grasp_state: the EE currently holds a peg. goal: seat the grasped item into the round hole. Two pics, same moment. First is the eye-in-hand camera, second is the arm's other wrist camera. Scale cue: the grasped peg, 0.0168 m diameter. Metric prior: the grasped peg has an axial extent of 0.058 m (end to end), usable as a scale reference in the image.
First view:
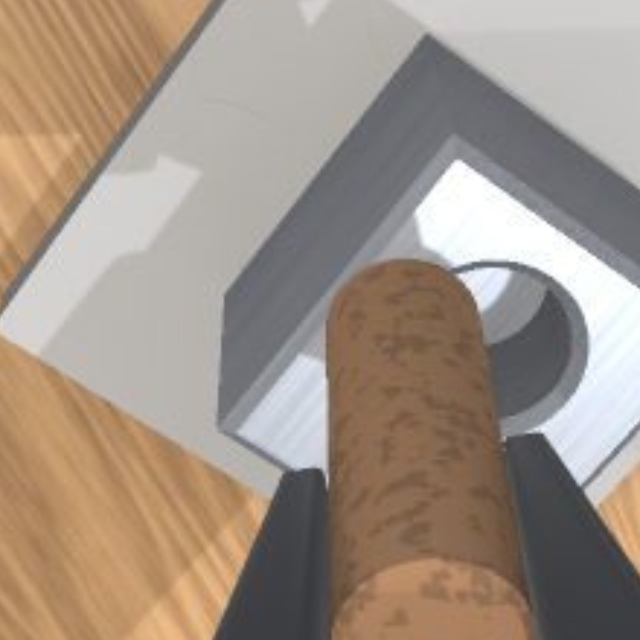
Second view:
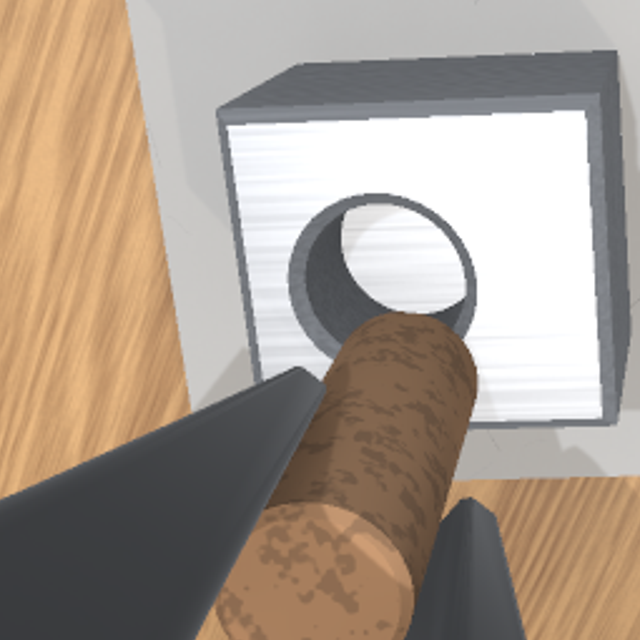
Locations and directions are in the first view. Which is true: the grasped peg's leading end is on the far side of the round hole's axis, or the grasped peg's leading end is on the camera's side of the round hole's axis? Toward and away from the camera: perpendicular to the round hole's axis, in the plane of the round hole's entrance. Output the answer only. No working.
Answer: Camera's side

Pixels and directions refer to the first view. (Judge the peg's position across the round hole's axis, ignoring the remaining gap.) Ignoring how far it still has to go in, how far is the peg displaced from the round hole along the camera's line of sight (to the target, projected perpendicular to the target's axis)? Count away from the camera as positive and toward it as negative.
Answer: -6 mm

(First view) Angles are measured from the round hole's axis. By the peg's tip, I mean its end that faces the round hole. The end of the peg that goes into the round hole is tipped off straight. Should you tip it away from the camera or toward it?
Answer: away
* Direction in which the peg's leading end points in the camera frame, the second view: [0.01, -0.36, 0.93]
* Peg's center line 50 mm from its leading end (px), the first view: (429, 596)
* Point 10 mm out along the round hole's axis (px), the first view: (499, 393)
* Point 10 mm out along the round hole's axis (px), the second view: (364, 312)
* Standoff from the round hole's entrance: 2 mm
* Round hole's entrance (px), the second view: (382, 287)
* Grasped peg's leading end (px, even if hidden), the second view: (407, 378)
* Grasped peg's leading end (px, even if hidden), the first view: (402, 325)
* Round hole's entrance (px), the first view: (489, 352)

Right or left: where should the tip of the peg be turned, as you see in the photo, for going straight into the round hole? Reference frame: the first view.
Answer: left

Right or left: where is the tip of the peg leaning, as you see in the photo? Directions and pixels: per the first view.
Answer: right
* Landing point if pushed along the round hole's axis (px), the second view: (410, 372)
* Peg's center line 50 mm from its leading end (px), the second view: (327, 561)
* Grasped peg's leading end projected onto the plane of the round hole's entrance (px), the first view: (401, 317)

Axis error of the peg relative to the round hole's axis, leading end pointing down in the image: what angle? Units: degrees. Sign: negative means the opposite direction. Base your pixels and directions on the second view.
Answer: +1

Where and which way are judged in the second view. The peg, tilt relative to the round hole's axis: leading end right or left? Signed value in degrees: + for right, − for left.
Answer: -2

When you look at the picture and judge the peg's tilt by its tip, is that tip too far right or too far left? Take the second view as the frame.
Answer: The tip is too far left.
